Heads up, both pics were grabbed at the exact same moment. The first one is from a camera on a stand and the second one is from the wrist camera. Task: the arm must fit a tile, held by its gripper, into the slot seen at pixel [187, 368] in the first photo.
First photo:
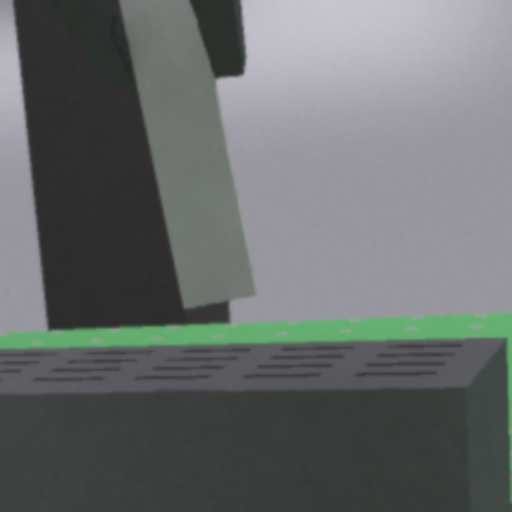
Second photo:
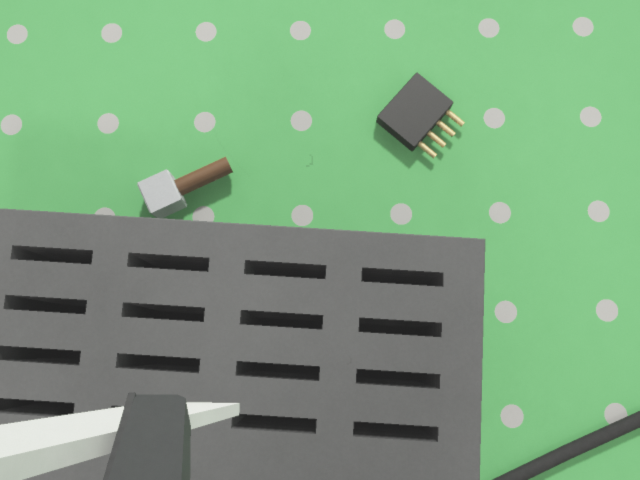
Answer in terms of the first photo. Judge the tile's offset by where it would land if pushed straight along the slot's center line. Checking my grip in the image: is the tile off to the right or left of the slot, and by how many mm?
Right, 9 mm
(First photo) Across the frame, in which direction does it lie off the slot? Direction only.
right
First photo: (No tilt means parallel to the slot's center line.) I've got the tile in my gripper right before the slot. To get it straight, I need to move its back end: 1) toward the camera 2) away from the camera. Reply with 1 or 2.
1
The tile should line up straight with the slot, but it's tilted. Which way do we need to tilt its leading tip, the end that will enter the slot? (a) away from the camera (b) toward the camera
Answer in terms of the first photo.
a
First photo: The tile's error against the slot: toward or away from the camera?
Toward
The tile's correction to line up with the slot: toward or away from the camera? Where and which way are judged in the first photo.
Away
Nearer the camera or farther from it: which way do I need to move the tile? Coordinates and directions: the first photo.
Farther from it.
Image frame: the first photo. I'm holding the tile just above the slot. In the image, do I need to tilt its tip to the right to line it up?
No
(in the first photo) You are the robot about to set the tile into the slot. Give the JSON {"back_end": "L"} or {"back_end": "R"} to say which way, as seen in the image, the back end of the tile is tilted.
{"back_end": "L"}
